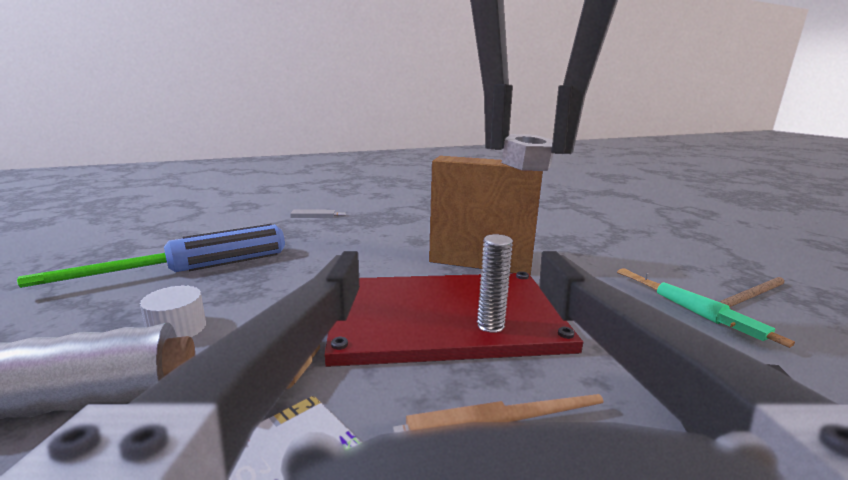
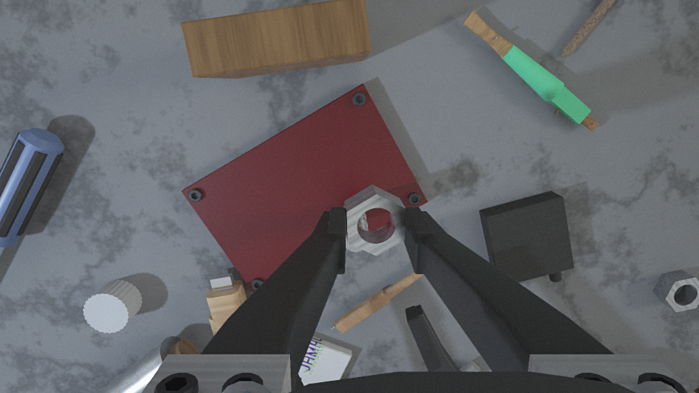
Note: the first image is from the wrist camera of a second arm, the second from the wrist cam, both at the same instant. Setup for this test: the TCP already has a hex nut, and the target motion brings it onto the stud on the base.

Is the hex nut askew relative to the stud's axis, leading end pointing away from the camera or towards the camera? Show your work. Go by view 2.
If it were straight, the hex nut would be seen about 18° from end-on
It's seen about 24° from end-on
Its back end leans 24 - 18 = 6° away from the camera, so its leading end points towards the camera
=> Towards
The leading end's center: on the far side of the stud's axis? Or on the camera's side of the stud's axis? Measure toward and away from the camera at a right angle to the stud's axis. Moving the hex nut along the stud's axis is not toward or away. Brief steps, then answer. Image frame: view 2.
View 2: leading end at (372, 214), stud at (355, 240)
View 1: leading end at (526, 163), stud at (498, 239)
Let g be the gap along the axis, d the offset away from view 2's camera, and s the offset to the right in view 2
s ≈ 7.5 mm
In view 2 it looks -8.5 mm out along the axis: 0.36 g + 0.93 d - 0.05 s = -8.5
In view 1 it looks 32.8 mm out along the axis: 0.94 g - 0.34 d - 0.03 s = 32.8
Solving: g = 28.0 mm, d = -19.6 mm
=> Camera's side
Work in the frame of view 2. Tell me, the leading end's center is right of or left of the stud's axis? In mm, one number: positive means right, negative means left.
+7.5
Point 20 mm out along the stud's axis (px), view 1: (502, 191)
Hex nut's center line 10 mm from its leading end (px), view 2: (376, 225)
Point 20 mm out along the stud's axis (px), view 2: (357, 259)
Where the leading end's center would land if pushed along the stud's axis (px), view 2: (367, 193)
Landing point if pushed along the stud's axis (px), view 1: (520, 226)
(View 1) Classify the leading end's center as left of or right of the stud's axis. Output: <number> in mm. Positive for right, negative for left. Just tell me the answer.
+8.6
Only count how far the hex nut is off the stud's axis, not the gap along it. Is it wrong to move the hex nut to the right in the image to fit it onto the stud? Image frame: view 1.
Yes
